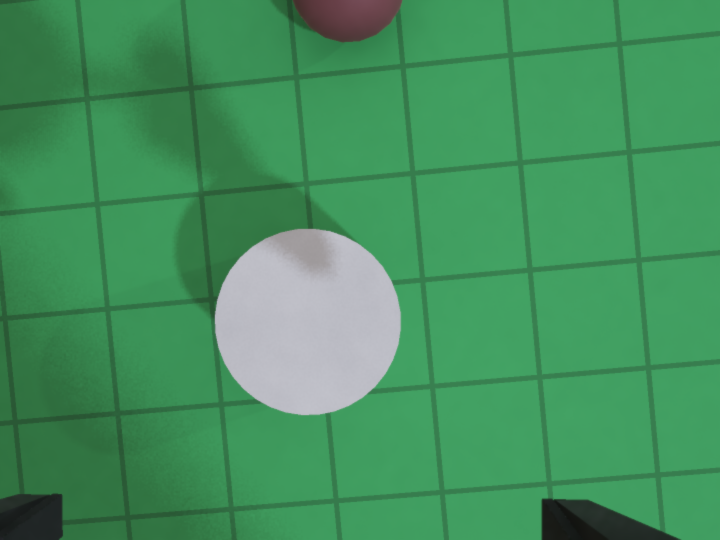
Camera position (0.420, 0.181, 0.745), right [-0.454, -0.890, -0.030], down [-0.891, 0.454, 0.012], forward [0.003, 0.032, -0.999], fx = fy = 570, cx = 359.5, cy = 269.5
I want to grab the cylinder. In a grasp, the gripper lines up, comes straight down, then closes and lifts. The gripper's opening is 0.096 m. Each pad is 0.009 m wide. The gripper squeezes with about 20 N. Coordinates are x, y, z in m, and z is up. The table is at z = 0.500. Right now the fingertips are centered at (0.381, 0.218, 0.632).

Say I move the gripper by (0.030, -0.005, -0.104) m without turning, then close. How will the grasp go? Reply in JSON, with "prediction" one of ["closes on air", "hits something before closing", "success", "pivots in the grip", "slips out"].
{"prediction": "success"}

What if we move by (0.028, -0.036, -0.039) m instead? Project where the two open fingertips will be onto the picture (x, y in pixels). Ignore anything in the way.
(212, 299) and (572, 299)

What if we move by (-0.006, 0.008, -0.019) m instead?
(90, 517) and (497, 521)
